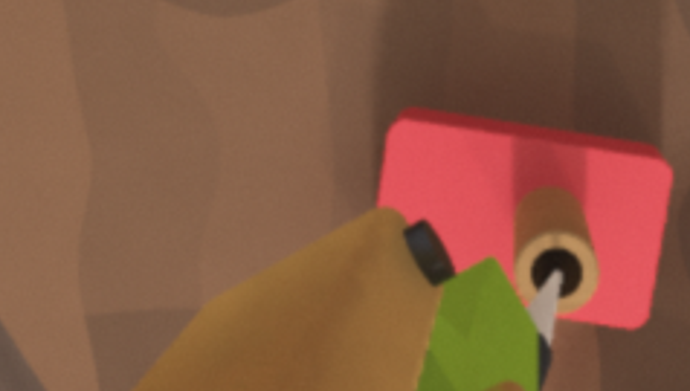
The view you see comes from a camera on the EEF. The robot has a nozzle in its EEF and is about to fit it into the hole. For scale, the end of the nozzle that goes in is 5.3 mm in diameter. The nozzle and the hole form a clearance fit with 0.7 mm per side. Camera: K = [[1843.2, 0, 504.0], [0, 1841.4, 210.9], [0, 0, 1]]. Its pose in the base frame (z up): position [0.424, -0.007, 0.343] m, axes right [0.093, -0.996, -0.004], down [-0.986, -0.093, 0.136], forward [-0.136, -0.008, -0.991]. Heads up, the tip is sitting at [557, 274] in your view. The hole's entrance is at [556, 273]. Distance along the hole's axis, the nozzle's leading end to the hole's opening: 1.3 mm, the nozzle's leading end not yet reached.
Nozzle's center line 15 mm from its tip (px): [547, 298]
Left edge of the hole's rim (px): [530, 273]
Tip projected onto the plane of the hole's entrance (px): [557, 273]
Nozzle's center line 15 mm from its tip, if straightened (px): [560, 296]
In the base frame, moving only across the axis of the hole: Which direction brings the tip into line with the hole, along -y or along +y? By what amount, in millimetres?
0.1 mm +y
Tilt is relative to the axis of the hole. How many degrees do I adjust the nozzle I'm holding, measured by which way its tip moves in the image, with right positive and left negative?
-6°
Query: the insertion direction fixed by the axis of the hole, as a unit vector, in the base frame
[0.00, 0.00, -1.00]
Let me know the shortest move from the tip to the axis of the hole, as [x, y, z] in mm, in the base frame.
[0.0, 0.1, 0.0]
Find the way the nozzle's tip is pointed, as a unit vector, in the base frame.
[0.03, -0.10, -0.99]
